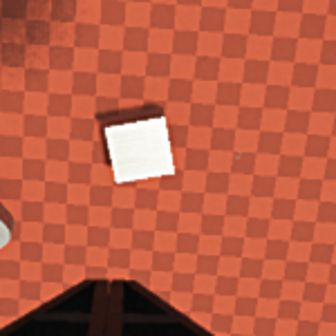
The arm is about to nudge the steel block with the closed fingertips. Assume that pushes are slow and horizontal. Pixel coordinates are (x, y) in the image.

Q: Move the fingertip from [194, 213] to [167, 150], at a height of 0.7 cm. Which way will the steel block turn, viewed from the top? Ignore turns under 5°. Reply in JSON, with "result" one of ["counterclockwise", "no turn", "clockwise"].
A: {"result": "counterclockwise"}
